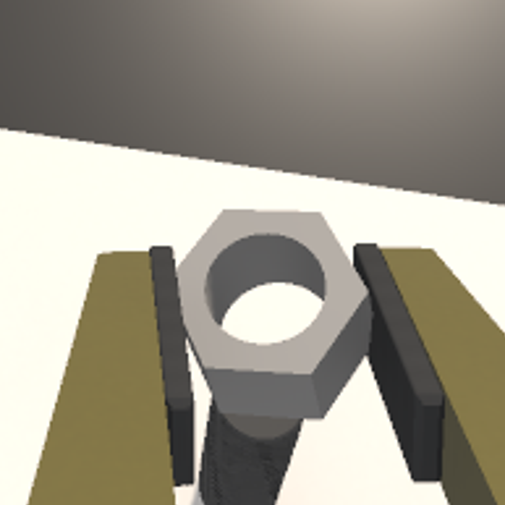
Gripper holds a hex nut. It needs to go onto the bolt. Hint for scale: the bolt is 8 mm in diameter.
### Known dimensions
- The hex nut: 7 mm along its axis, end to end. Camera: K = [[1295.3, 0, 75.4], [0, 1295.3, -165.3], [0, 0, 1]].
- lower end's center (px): [277, 335]
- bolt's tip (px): [260, 393]
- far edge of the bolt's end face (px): [271, 349]
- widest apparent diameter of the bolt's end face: 98 px
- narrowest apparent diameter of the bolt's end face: 89 px
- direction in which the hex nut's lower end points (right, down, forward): [0.24, 0.76, 0.61]
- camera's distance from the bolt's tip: 11.8 cm
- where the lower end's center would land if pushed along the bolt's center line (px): [262, 396]
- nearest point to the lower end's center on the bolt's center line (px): [275, 332]

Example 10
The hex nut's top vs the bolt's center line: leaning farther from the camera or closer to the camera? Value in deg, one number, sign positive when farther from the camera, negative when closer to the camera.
4
